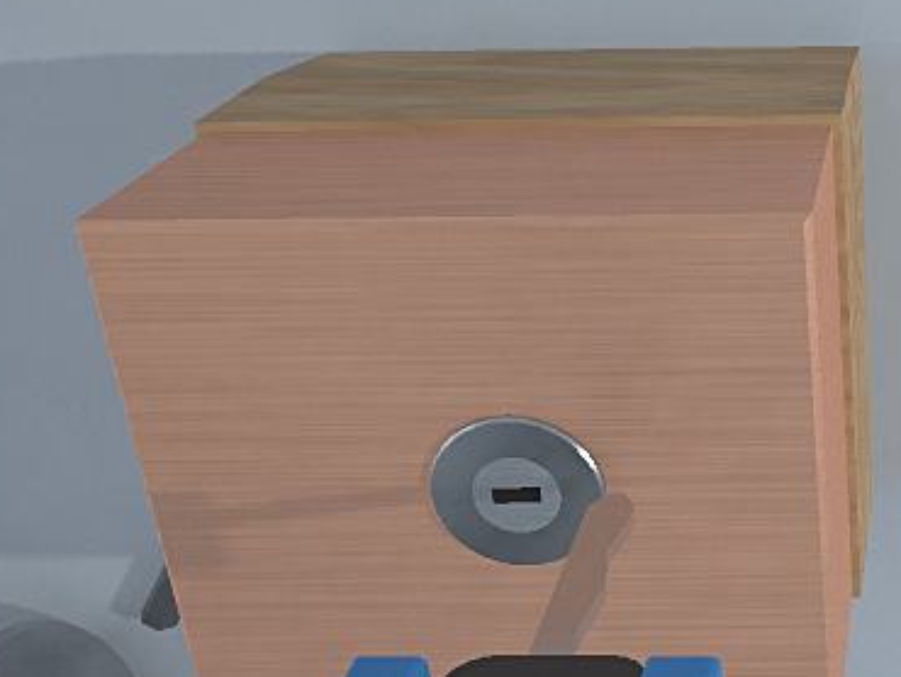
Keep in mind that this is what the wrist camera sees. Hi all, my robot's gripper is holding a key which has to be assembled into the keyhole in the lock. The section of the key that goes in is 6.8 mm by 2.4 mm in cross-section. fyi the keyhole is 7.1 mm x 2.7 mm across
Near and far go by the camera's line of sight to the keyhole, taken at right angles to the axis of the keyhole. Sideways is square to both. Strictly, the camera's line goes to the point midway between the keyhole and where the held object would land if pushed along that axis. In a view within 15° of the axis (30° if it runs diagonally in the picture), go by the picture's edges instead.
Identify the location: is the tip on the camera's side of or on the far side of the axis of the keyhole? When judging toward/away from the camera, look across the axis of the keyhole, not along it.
Camera's side

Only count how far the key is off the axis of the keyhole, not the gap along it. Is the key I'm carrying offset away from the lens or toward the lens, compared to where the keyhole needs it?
It's offset toward the lens.
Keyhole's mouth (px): [516, 495]
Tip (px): [618, 500]
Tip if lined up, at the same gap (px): [505, 517]
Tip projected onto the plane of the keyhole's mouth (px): [626, 478]
